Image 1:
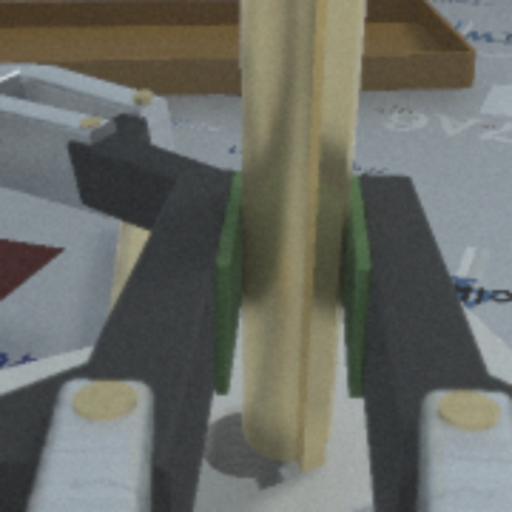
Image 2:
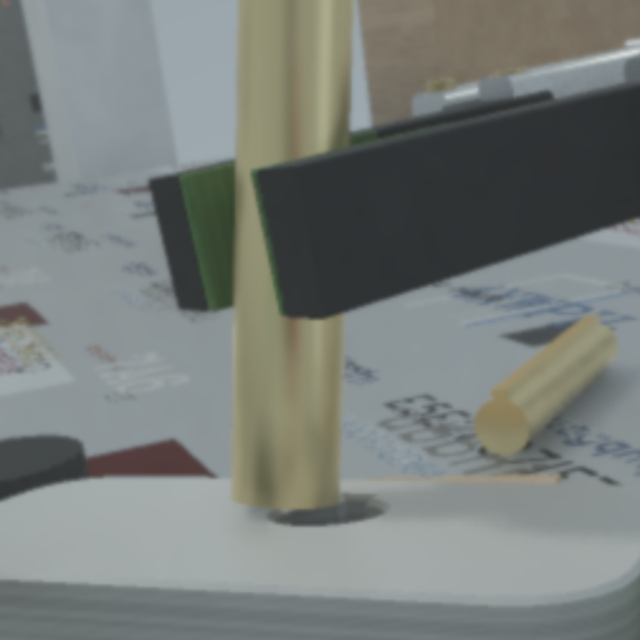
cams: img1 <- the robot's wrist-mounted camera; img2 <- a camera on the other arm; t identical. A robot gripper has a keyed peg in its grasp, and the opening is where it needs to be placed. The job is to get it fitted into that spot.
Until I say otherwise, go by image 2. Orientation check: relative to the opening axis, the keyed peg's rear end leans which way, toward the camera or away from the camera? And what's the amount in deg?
away, 3°
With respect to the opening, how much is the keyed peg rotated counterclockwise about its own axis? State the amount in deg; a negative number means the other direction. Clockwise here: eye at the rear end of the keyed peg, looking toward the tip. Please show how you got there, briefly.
Across its tip, its midline runs from x=239, y=494 to x=333, y=505
Matched to the opening, that would run from x=238, y=494 to x=334, y=504
So it's rolled about 2° clockwise
Answer: -2
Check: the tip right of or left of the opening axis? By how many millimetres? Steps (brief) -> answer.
Tip at x=285, y=499, opening at x=328, y=511
Gap along the axis ≈ 1.1 mm
Pushed straight in, it lands at x=286, y=508
Its miss has a component of 41.9 px left
Scale that way ≈ 8.37 px/mm
Offset = 41.9 / 8.37 = 5.0 mm
Answer: left, 5.0 mm
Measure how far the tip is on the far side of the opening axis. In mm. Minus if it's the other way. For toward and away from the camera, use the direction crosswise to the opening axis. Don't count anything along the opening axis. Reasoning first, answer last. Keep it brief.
Image 2: tip at x=285, y=499, opening at x=328, y=511
Image 1: tip at x=287, y=425, opening at x=247, y=439
Let g be the gap along the axis, d the offset away from image 2's camera, and s the offset to the right in image 2
s ≈ -5.0 mm
In image 2 it looks 1.8 mm out along the axis: 0.97 g + 0.22 d = 1.8
In image 1 it looks 5.7 mm across the axis (right is positive): 0.8 d - 0.6 s = 5.7
Solving: g = 1.1 mm, d = 3.4 mm
Answer: +3.4
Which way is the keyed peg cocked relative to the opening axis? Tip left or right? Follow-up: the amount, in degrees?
left, 6°
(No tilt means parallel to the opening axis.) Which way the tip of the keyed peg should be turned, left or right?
It should be turned to the right.
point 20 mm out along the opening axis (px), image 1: x=252, y=327
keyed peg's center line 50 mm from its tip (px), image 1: x=298, y=133
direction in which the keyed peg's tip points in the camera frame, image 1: [-0.06, 0.80, 0.59]
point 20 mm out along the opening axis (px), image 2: x=314, y=342
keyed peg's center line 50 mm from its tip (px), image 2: x=294, y=66
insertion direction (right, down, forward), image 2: [0.07, 0.97, 0.25]
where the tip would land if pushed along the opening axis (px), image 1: x=287, y=430
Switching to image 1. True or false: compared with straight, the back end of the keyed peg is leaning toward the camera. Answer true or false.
true
